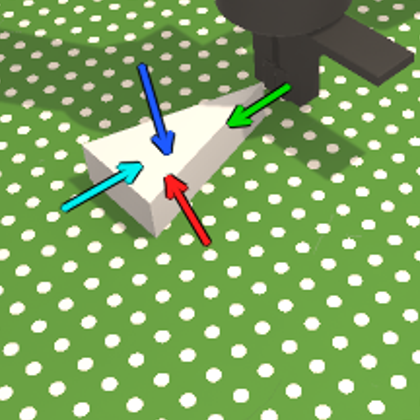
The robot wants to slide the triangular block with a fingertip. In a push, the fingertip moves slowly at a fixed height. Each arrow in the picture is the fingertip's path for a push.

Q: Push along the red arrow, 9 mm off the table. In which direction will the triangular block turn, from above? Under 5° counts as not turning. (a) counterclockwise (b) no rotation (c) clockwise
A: c
